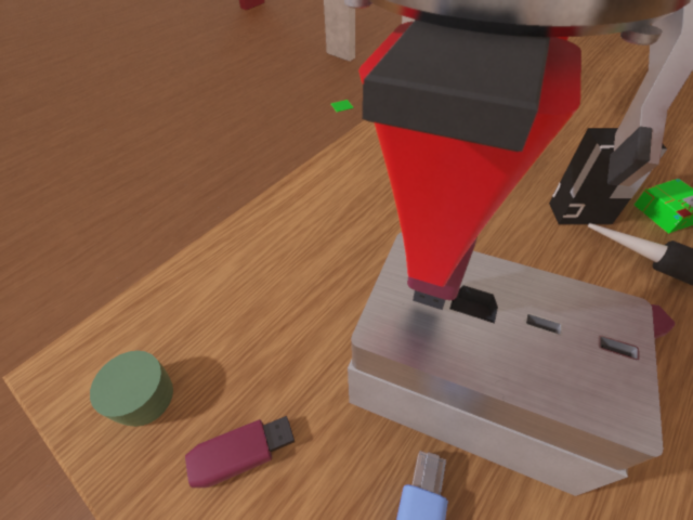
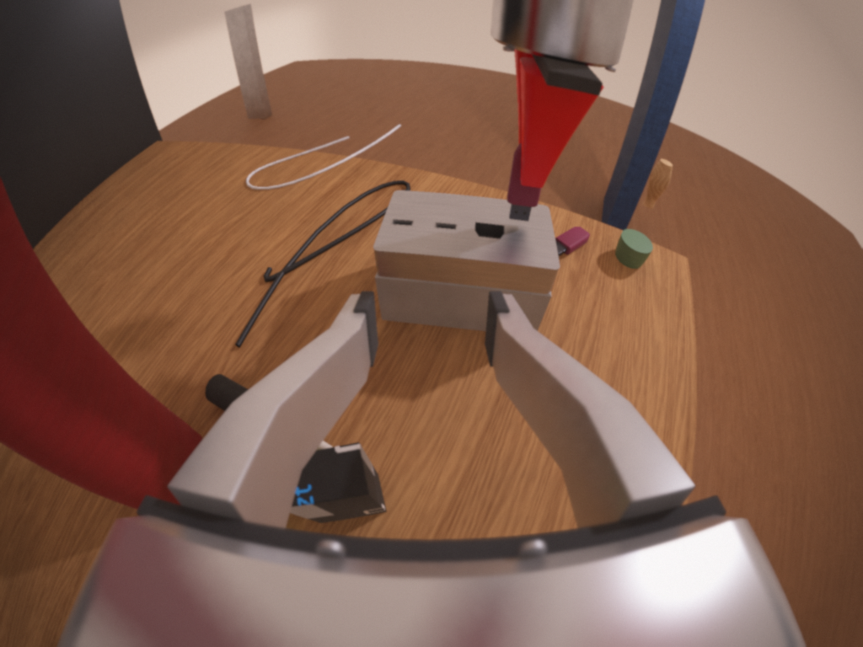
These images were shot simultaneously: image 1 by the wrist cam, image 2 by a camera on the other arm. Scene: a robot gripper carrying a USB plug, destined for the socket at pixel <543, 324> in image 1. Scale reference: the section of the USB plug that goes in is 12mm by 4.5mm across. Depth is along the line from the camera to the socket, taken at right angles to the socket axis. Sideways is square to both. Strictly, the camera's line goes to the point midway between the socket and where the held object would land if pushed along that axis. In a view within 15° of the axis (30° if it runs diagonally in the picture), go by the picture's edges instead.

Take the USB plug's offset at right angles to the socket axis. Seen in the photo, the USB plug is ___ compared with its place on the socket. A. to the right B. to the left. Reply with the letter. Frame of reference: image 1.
B
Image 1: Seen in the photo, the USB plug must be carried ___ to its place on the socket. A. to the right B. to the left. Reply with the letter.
A
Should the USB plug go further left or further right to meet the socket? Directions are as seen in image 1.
right
